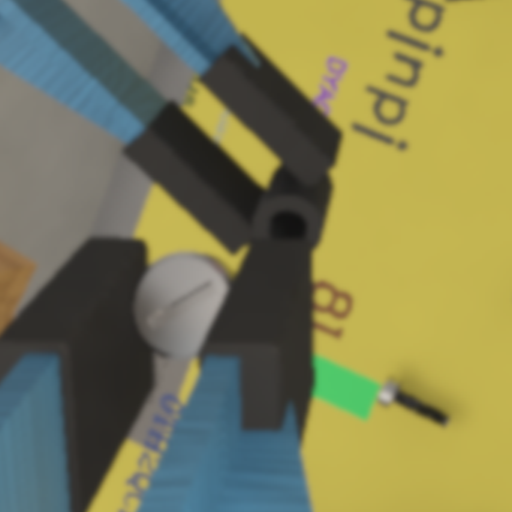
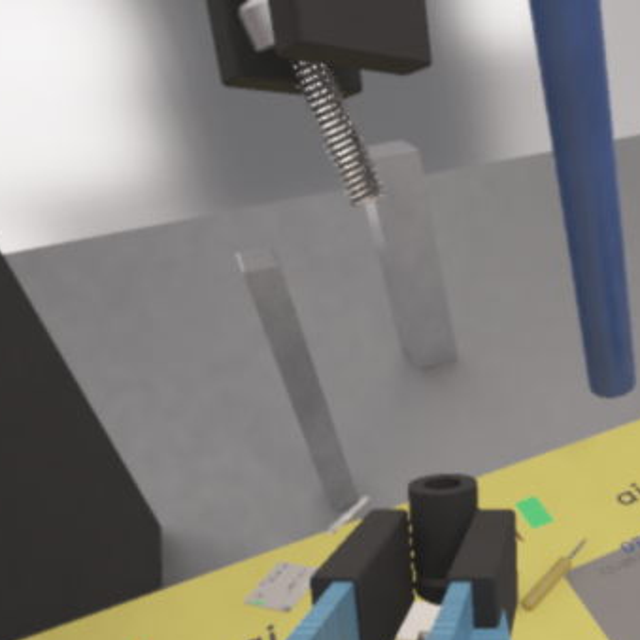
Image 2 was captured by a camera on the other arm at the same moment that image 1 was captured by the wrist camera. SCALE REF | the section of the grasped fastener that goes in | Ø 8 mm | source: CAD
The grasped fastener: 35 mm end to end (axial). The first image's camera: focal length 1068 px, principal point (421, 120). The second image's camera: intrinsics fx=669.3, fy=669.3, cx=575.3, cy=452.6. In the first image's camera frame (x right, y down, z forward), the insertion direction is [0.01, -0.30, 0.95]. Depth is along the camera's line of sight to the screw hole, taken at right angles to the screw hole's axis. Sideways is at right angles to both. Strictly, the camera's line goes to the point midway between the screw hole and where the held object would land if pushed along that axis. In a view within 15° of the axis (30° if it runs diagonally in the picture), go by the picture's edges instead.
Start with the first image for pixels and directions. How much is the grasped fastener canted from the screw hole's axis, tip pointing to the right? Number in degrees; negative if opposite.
10

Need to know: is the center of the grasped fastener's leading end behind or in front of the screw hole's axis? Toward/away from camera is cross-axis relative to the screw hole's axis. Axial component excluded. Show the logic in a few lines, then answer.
The first image: tip at (234, 299), screw hole at (287, 228)
The second image: tip at (369, 199), screw hole at (442, 483)
Let g be the gap along the axis, d the offset away from the first image's camera, and s the offset to the right in the first image
s ≈ -5.3 mm
In the first image it looks 14.3 mm out along the axis: 0.41 g + 0.91 d + 0.02 s = 14.3
In the second image it looks 58.1 mm out along the axis: 0.96 g + 0.07 d + 0.28 s = 58.1
Solving: g = 63.0 mm, d = -12.5 mm
Answer: in front

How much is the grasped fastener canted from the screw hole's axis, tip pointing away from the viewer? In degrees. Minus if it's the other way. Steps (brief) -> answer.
Tip at (234, 299)
30 mm back along its center line: (191, 304)
If it were straight, that would be at (198, 392)
The difference has a component of 71.1 px toward the viewer
At about 6.05 px/mm, that's 71.1 / 6.05 = 11.8 mm
Its tail end leans asin(11.8 / 30) = 23° that way, so its tip points away from the viewer
Answer: 23

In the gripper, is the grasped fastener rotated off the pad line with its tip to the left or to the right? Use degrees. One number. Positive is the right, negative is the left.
2

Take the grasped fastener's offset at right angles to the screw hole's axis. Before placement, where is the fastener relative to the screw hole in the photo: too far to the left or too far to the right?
It's too far to the left.

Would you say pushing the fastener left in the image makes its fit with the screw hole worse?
Yes
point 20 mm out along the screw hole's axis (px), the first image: (276, 265)
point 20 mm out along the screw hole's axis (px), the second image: (438, 401)
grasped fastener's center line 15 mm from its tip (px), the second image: (334, 120)
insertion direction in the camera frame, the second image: [0.01, 0.97, 0.26]
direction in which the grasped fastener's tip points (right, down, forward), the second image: [0.28, 0.79, 0.55]
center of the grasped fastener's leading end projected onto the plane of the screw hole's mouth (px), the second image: (393, 497)
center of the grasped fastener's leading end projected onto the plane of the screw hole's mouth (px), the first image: (283, 172)

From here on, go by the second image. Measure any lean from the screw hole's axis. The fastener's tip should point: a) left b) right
a

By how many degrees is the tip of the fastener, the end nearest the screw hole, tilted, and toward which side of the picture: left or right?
20° to the right
